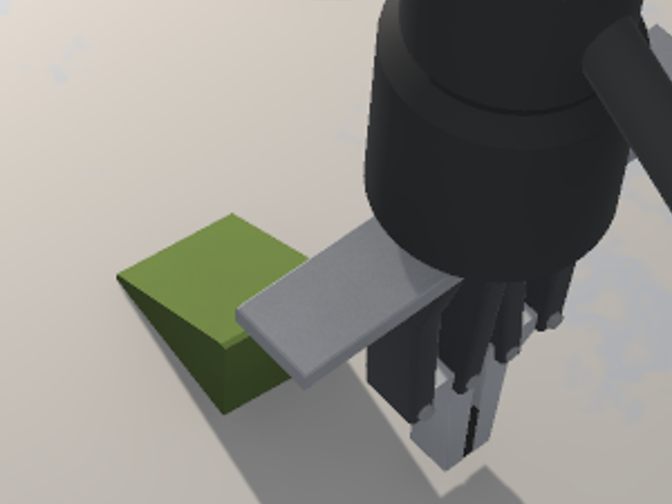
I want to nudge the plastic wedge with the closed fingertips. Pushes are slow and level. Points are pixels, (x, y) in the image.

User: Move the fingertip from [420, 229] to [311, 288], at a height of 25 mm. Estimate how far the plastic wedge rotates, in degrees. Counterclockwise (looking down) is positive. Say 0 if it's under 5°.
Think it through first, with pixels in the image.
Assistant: In the image, it goes mostly left.
The center of mass is at [243, 310]. Projected to the push's height, it's at [244, 281].
The push's line passes below the center of mass.
Pushing left, below the center of mass, turns it clockwise.
Answer: -12
